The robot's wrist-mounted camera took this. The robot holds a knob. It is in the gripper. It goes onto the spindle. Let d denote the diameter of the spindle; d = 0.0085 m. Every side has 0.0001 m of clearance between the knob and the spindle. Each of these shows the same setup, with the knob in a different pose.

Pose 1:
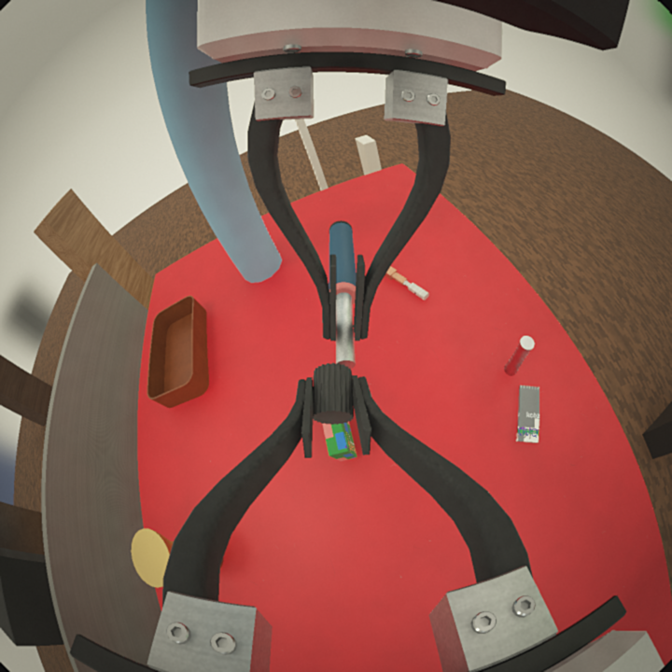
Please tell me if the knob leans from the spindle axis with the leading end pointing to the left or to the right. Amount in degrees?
0°

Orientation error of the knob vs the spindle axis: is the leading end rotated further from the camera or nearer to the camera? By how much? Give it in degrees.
0°

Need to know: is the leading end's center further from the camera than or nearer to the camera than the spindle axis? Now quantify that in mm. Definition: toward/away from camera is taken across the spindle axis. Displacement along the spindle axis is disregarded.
0.1 mm further

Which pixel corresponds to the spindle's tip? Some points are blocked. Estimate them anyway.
[345, 365]

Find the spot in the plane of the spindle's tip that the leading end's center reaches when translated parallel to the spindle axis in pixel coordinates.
[332, 365]

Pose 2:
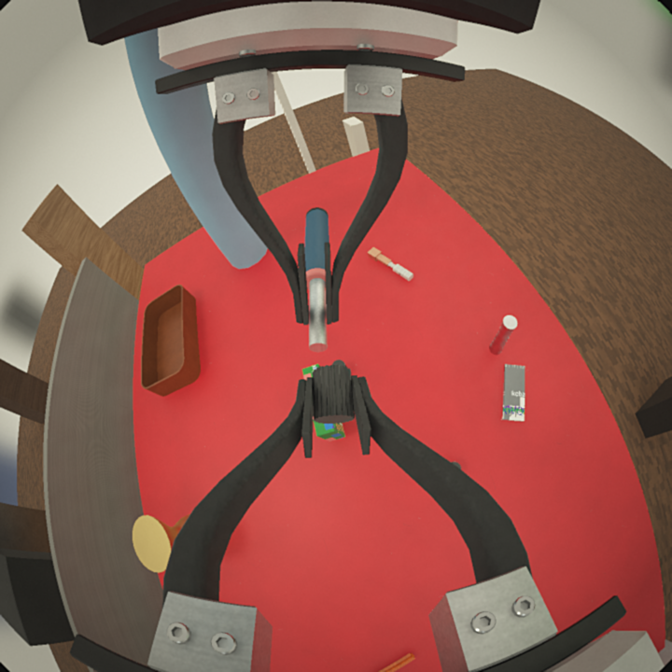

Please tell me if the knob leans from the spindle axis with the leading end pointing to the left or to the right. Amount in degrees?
1° left

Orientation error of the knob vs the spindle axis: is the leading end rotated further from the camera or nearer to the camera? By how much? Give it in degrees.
4° nearer

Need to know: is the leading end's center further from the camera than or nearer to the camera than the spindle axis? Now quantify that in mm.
2.8 mm nearer

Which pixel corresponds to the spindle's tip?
[318, 347]

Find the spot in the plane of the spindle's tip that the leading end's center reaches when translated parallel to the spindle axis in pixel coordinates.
[330, 344]

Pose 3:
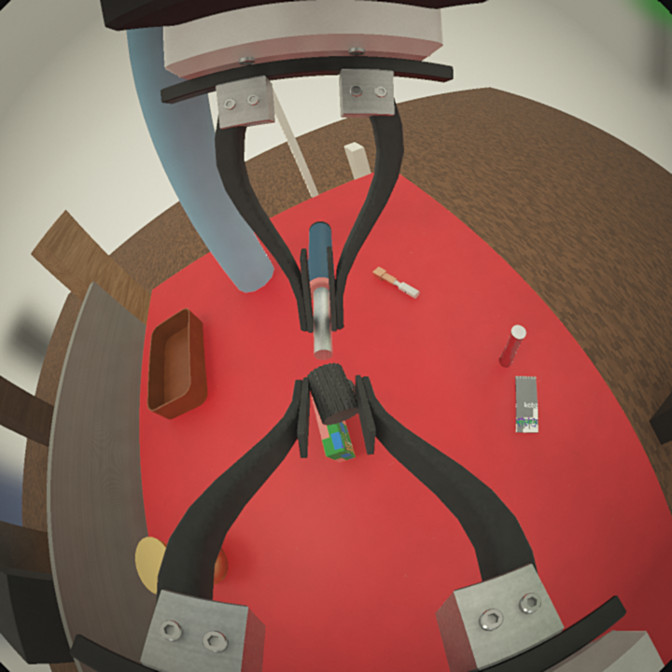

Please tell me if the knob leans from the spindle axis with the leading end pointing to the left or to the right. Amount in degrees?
18° left

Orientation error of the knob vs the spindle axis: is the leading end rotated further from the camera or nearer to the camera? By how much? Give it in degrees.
5° nearer

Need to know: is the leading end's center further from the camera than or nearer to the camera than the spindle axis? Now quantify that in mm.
0.0 mm

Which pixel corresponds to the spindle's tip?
[323, 354]

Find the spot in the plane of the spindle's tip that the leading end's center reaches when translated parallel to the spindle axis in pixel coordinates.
[323, 354]
